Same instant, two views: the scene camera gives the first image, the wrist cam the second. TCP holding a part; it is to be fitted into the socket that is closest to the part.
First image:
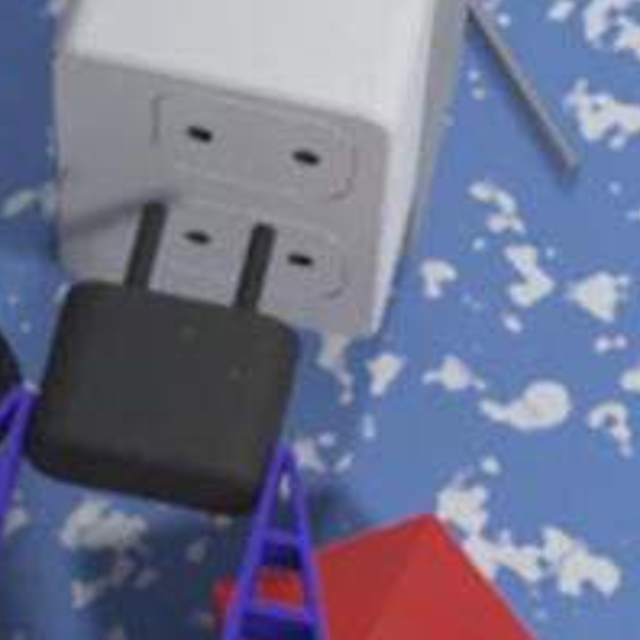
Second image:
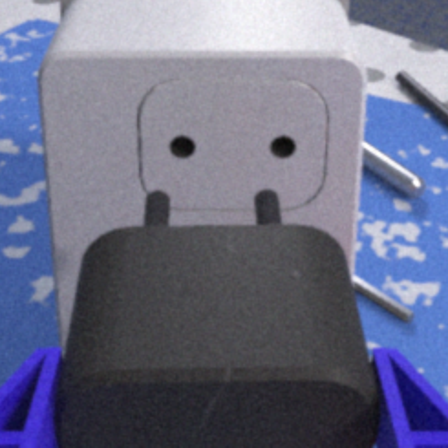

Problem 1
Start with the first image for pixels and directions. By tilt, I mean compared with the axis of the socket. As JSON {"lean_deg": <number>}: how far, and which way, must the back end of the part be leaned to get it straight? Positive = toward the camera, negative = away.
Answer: {"lean_deg": 3}

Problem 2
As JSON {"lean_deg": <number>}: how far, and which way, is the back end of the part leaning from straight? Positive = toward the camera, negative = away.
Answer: {"lean_deg": -3}

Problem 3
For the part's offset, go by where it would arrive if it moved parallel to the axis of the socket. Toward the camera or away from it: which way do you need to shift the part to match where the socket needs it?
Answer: Toward

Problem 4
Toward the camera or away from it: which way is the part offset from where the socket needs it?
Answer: Away

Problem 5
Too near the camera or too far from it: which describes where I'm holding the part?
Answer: Too far from it.

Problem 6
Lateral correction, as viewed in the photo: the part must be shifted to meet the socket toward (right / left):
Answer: Right

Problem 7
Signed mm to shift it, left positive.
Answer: -3.5 mm
